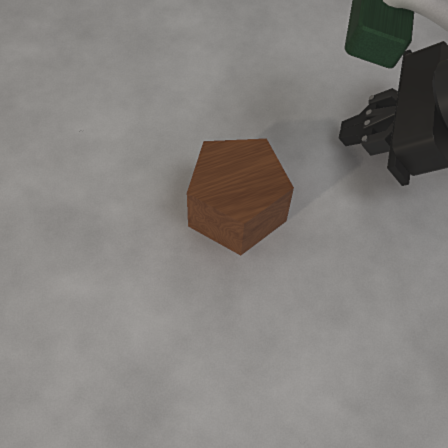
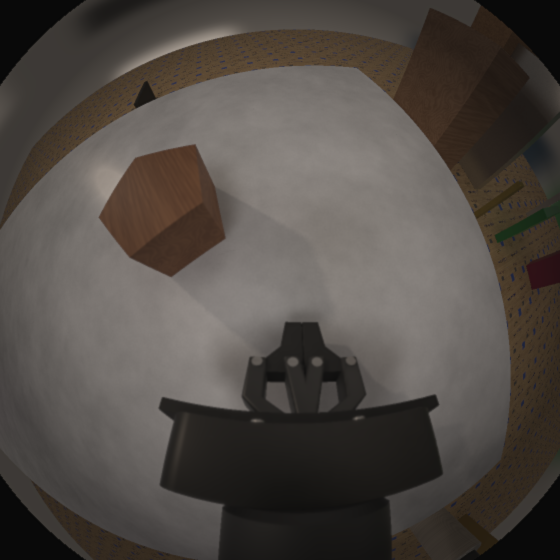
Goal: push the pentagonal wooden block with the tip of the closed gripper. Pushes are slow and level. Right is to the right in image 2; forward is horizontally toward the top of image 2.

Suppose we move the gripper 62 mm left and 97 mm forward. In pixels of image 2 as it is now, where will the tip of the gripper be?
(205, 180)

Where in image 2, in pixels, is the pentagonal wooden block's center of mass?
(165, 209)

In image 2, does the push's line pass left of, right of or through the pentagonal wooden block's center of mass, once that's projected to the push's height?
Right of it

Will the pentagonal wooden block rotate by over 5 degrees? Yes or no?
Yes
